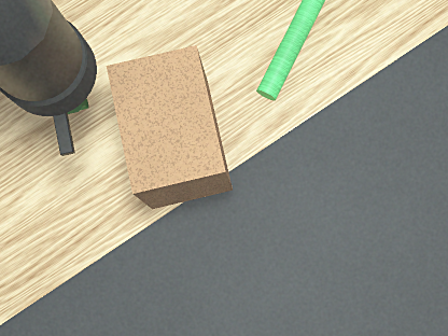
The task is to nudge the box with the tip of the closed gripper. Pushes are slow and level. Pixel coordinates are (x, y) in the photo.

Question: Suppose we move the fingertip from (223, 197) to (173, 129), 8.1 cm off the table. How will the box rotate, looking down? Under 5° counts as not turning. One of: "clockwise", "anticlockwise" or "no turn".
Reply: no turn
